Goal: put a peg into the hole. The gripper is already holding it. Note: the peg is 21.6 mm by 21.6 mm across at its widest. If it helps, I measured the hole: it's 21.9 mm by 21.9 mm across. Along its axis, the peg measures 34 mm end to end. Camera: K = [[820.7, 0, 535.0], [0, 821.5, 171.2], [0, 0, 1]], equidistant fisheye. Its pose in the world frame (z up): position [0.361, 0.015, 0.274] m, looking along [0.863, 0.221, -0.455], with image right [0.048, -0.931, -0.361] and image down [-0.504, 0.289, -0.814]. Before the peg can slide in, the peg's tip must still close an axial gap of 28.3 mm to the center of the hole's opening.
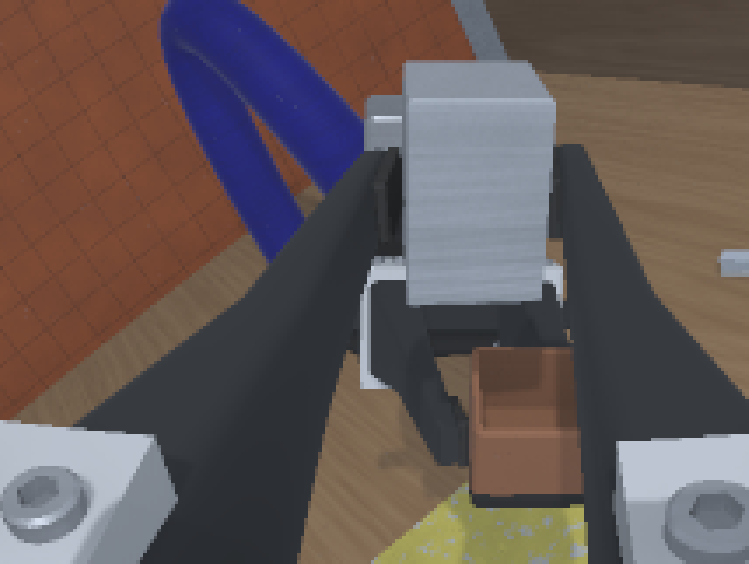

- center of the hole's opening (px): (536, 388)
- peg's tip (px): (468, 272)
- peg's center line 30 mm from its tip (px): (474, 105)
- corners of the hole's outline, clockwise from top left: (478, 350), (584, 351), (599, 428), (482, 429)
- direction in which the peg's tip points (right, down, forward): [-0.06, 0.92, 0.38]
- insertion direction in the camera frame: [-0.09, 0.87, 0.49]
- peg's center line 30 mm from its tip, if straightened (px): (478, 114)
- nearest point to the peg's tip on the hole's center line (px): (551, 272)
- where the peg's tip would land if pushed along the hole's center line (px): (461, 390)

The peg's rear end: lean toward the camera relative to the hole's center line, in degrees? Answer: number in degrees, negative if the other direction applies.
-7

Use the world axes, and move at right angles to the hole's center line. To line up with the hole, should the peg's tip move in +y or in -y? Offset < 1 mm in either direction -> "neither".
-y

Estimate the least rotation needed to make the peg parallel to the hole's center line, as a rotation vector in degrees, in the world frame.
[2, -6, -3]

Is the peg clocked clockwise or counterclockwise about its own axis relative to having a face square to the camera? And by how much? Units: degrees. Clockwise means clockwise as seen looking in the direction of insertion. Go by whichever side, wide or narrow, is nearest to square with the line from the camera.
counterclockwise, 7 degrees

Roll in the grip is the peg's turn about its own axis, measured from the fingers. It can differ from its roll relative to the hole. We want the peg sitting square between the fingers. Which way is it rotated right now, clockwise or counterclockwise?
Right now it's rotated counterclockwise, by 10°.

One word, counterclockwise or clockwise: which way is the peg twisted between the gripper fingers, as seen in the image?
counterclockwise

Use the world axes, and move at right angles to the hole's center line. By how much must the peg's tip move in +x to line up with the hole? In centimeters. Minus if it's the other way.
0.27

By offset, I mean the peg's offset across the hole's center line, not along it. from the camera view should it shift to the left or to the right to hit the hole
to the right

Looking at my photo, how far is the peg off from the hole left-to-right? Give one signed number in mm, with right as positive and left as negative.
-14.3 mm

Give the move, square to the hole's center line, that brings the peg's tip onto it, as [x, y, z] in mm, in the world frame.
[2.7, -12.8, -6.4]

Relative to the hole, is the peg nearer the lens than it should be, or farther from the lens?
Nearer

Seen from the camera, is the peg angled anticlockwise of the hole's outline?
Yes

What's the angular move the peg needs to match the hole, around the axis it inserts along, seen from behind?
5 degrees clockwise
